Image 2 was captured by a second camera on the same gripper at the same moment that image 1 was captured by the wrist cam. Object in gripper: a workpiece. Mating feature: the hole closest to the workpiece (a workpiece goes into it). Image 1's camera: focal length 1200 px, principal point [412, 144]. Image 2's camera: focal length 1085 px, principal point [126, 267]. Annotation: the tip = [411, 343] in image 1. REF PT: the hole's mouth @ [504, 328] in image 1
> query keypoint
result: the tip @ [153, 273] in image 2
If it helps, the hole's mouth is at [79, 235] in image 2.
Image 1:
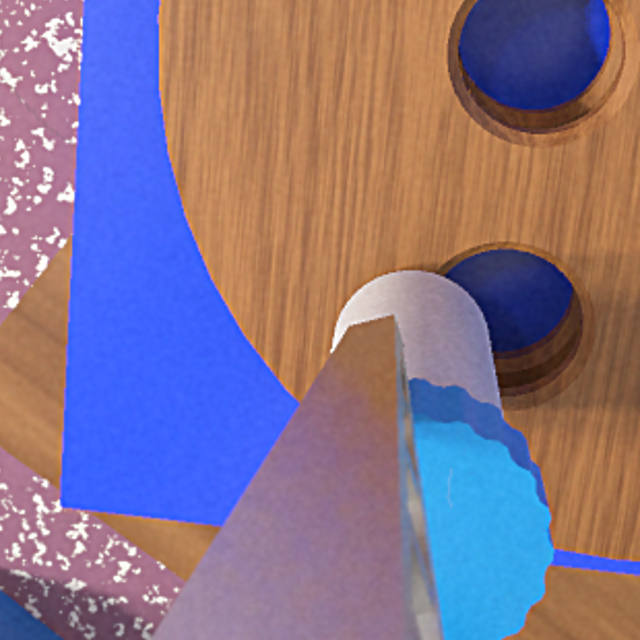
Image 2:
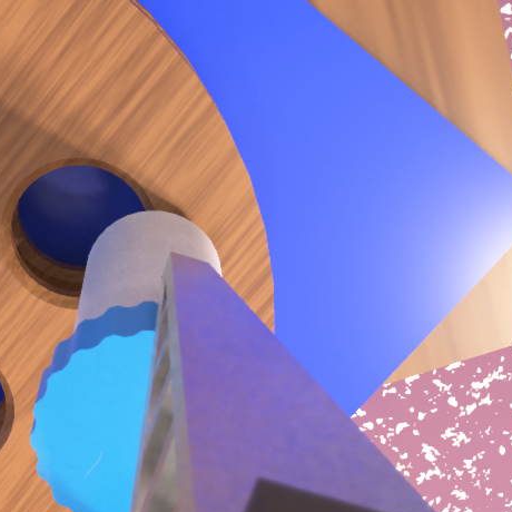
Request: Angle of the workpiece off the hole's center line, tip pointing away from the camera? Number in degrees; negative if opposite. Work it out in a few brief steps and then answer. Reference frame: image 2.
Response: If it were straight, the workpiece would be seen about 19° from end-on
It's seen about 20° from end-on
Its back end leans 20 - 19 = 1° further from the camera, so its tip points nearer to the camera
=> -1
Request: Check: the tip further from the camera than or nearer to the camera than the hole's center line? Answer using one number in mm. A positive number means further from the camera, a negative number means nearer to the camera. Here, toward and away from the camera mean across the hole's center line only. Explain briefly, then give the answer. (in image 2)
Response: Image 2: tip at [153, 273], hole at [79, 235]
Image 1: tip at [411, 343], hole at [504, 328]
Let g be the gap along the axis, d the offset away from image 2's camera, and s the offset to the right in image 2
s ≈ 15.0 mm
In image 2 it looks 6.6 mm out along the axis: 0.29 g + 0.95 d - 0.11 s = 6.6
In image 1 it looks 0.9 mm out along the axis: 0.38 g - 0.83 d + 0.41 s = 0.9
Solving: g = 3.1 mm, d = 7.7 mm
=> 7.7
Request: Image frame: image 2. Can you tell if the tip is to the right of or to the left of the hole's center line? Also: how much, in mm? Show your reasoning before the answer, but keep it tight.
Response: Tip at [153, 273], hole at [79, 235]
Gap along the axis ≈ 3.2 mm
Pushed straight in, it lands at [152, 268]
Its miss has a component of 72.3 px to the right
Scale that way ≈ 4.83 px/mm
Offset = 72.3 / 4.83 = 15.0 mm
=> Right, 15.0 mm
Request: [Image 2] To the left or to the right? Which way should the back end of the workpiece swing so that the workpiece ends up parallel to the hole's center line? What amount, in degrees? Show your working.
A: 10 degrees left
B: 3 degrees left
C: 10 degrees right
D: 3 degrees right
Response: Tip at [153, 273]
30 mm back along its center line: [151, 331]
If it were straight, that would be at [160, 328]
The difference has a component of 8.2 px to the left
At about 5.57 px/mm, that's 8.2 / 5.57 = 1.5 mm
Its back end leans asin(1.5 / 30) = 3° that way, so its tip points to the right
=> D
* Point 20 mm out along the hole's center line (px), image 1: [510, 374]
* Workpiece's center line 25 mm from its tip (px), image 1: [411, 399]
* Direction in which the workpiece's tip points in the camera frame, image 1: [0.00, -0.19, 0.98]
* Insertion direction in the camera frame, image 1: [0.03, -0.23, 0.97]
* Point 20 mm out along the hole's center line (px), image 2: [77, 266]
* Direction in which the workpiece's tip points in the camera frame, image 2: [0.03, -0.34, 0.94]
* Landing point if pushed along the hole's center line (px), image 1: [412, 336]
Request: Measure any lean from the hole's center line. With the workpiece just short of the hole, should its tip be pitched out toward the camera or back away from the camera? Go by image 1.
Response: Out toward the camera
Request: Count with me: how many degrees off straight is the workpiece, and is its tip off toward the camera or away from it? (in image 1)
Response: 2 degrees, away from the camera.
